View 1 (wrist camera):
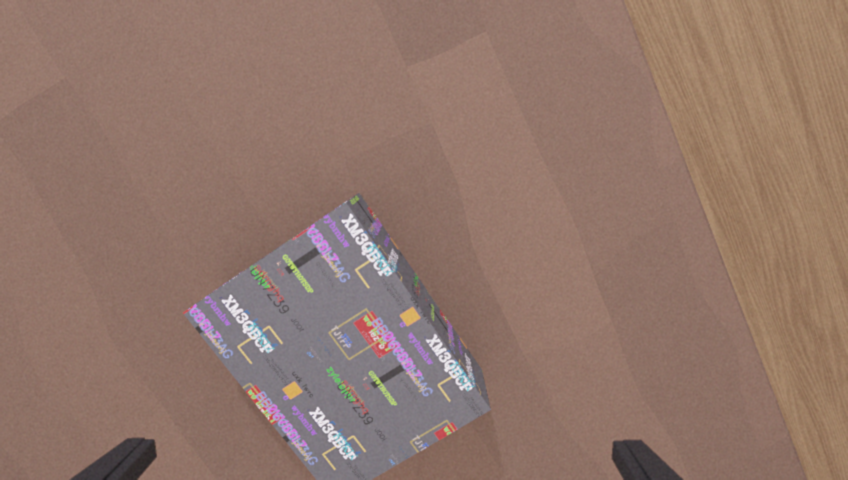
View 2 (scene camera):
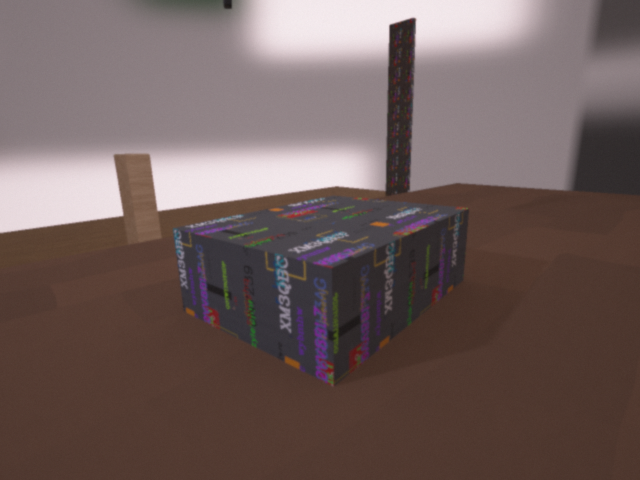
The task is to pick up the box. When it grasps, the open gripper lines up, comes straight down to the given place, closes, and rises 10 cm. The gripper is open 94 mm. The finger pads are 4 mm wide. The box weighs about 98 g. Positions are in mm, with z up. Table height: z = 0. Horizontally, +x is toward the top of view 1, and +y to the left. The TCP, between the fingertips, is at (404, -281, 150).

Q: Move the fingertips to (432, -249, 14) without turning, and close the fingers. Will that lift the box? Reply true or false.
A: false

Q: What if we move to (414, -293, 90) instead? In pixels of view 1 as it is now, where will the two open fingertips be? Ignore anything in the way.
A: (292, 304) and (584, 304)

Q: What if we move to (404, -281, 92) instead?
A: (255, 336) and (546, 337)

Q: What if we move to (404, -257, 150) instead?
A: (43, 446) and (494, 447)

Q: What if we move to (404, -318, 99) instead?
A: (366, 346) and (672, 346)

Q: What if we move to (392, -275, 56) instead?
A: (275, 327) and (509, 327)

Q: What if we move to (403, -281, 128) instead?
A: (205, 396) and (578, 396)
